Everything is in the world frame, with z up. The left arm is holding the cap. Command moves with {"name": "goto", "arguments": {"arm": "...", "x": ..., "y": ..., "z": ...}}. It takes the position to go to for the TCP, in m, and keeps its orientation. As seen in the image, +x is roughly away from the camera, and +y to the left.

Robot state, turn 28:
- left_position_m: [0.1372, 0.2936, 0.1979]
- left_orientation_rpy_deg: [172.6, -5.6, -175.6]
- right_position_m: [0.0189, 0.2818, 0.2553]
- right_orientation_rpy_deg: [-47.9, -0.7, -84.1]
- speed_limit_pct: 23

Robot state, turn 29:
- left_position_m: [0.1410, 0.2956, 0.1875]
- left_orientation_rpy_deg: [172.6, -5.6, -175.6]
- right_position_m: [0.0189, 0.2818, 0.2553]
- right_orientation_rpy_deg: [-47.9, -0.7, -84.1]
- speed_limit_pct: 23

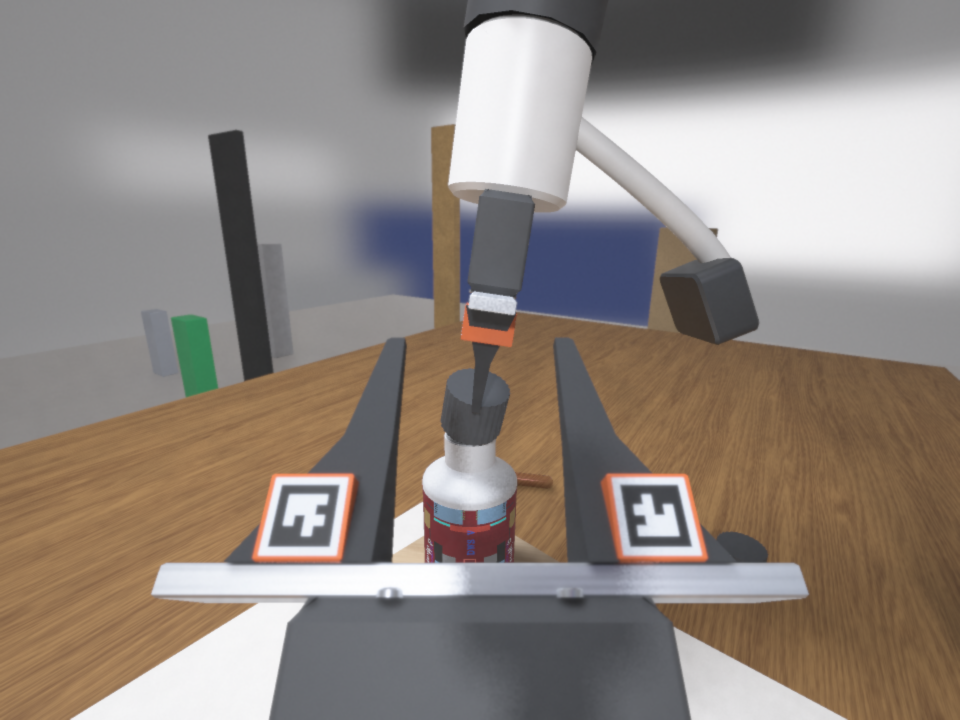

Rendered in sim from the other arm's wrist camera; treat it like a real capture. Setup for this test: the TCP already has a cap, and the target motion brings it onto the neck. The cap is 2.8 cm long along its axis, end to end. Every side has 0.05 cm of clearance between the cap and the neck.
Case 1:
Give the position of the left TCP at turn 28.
[0.1372, 0.2936, 0.1979]

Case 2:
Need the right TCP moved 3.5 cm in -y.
{"name": "goto", "arguments": {"arm": "right", "x": 0.0189, "y": 0.2468, "z": 0.2553}}
